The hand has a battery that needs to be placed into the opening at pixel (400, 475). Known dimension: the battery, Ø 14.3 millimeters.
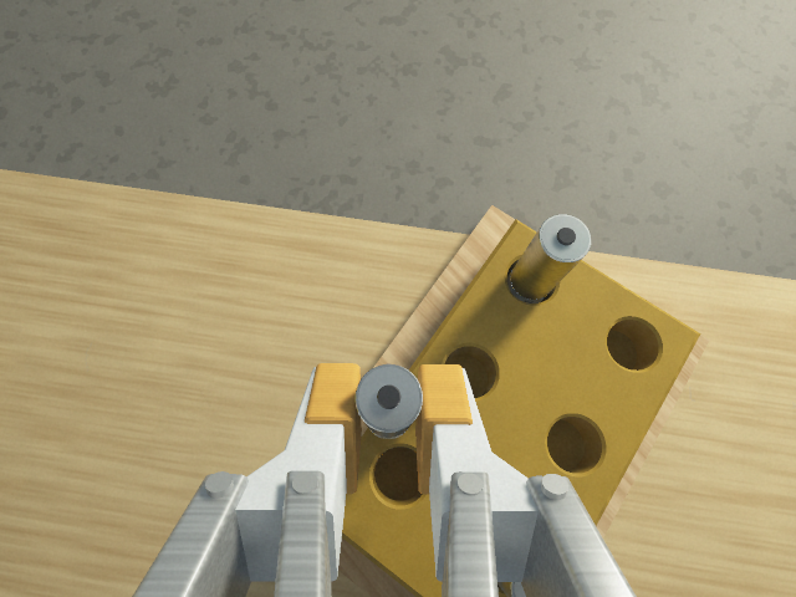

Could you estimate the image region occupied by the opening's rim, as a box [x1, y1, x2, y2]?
[372, 446, 428, 506]
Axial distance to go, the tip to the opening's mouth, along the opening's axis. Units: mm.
Can't tell exactly when looking along the axis: probably 0 to 11 mm. A look from the side would help.
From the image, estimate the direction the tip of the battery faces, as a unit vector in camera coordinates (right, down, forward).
[-0.02, 0.30, 0.95]
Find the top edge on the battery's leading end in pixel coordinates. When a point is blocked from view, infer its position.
[388, 391]
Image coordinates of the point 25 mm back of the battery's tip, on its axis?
[388, 407]
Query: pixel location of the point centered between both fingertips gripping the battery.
[388, 400]
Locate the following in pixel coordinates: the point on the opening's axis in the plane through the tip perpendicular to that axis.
[400, 476]
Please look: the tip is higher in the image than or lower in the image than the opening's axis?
Higher
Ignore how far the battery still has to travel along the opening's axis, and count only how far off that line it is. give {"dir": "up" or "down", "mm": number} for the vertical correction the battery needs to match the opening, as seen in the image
{"dir": "down", "mm": 17.6}
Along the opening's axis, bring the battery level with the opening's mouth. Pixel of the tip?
[388, 415]
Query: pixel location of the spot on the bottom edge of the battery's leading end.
[388, 439]
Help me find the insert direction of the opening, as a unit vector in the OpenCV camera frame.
[-0.01, 0.29, 0.96]
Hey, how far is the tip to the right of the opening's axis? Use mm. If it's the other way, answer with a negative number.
-3.6
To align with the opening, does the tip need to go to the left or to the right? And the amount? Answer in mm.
3.6 mm right
